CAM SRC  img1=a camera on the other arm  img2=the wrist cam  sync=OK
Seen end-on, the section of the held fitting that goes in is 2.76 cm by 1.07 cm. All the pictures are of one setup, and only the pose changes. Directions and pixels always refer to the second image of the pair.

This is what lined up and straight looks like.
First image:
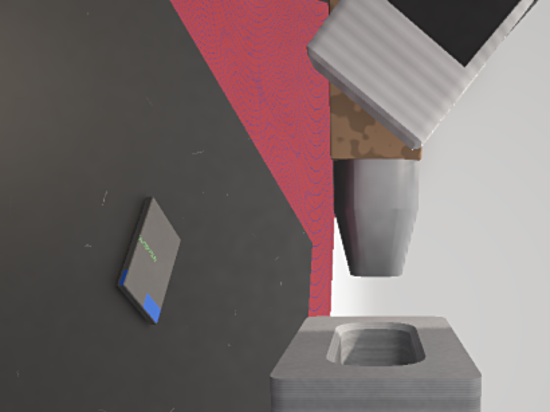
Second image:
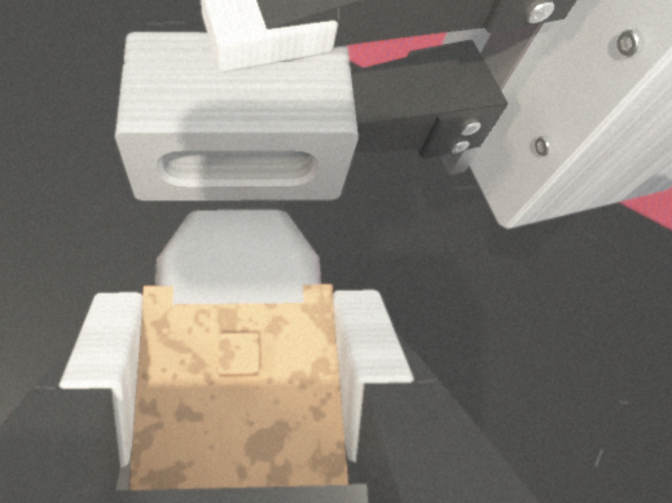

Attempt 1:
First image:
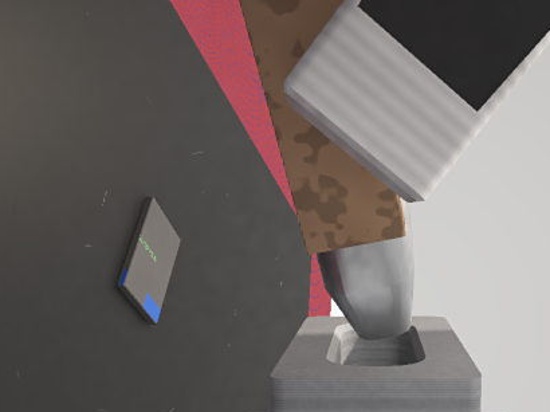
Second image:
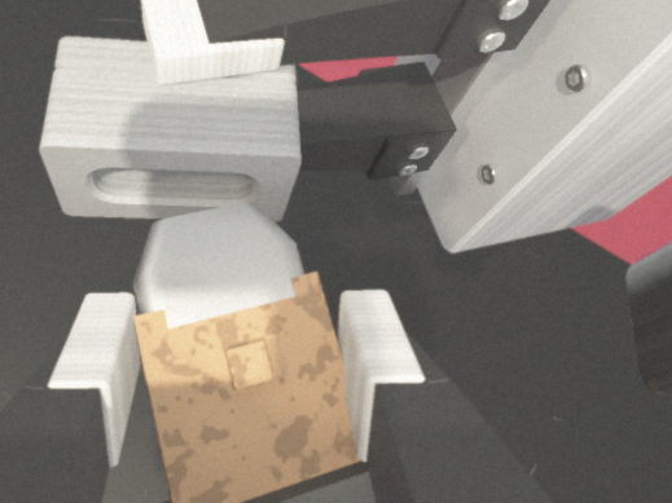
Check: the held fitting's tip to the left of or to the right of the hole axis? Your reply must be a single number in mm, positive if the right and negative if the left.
5.3
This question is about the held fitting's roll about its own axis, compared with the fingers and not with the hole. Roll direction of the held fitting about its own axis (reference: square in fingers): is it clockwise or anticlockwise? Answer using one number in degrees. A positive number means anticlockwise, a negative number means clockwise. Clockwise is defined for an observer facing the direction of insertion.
-10
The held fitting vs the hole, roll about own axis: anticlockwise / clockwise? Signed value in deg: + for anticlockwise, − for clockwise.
-3
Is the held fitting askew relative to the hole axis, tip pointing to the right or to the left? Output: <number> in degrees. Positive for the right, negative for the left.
-15
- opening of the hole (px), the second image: [174, 188]
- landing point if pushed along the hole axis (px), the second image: [204, 186]
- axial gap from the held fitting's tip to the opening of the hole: 5.7 mm
